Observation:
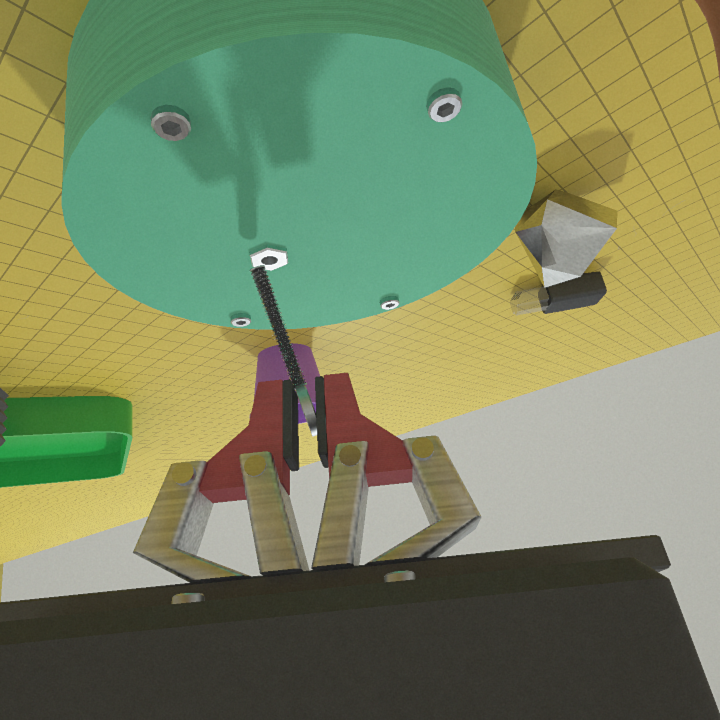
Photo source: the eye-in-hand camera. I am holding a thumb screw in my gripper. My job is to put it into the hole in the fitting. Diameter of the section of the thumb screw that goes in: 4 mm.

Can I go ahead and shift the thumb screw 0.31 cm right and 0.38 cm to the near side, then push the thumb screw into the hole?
Not yet. That move goes the wrong way. Tilt the thumb screw's tail end 13 degrees left and 21 degrees to the near side, pivoting on its tip. Shift the thumb screw 0.31 cm right and 0.38 cm to the far side. Then push it straight in.
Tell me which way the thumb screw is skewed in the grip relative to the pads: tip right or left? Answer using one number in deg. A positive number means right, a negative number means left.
-13
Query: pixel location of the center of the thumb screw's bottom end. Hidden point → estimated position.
(257, 267)
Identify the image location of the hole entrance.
(269, 260)
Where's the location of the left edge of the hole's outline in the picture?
(260, 261)
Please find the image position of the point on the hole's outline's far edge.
(269, 265)
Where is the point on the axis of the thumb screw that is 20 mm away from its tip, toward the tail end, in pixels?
(285, 346)
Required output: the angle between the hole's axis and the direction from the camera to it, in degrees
59 degrees
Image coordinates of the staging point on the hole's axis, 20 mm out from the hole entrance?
(278, 334)
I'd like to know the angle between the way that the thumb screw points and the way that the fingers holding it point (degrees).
38 degrees
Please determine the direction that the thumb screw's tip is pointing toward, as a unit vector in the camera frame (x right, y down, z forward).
[-0.33, -0.94, -0.07]
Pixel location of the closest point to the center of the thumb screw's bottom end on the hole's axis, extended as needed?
(271, 274)
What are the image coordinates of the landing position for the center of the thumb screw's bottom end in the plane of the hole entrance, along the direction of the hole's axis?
(255, 253)
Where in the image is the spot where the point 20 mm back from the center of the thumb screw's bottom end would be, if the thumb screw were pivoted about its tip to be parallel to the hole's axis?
(265, 345)
